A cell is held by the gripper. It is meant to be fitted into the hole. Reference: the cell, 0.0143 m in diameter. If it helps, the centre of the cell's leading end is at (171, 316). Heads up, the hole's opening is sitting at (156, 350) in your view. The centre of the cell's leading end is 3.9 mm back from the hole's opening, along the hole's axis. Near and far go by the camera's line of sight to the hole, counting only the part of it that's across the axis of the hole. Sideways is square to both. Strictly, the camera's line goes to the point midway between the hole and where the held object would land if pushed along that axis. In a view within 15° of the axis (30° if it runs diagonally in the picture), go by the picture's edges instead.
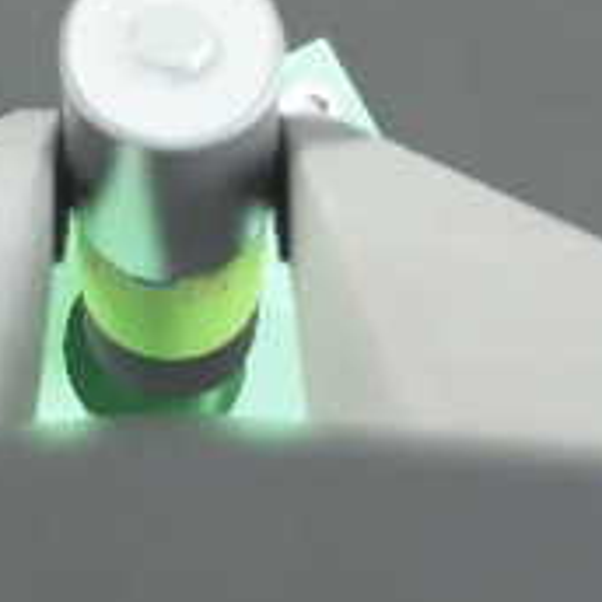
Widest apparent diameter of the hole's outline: 198 px
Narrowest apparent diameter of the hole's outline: 181 px
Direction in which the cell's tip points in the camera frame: [0.00, 0.52, 0.86]
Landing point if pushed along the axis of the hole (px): (156, 325)
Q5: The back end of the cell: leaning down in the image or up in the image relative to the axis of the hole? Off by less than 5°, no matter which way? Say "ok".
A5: Up
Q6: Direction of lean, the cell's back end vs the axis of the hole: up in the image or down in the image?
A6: Up
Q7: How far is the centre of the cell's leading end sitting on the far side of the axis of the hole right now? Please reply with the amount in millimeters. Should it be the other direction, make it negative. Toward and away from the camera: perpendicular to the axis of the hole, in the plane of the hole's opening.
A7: 1
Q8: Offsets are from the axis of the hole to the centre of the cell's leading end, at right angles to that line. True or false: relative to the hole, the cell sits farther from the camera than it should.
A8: True
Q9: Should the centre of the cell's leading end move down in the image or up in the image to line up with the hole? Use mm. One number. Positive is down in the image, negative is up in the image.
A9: 2
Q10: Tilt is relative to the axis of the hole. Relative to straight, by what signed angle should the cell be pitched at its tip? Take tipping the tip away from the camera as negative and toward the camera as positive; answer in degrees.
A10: +12.3°
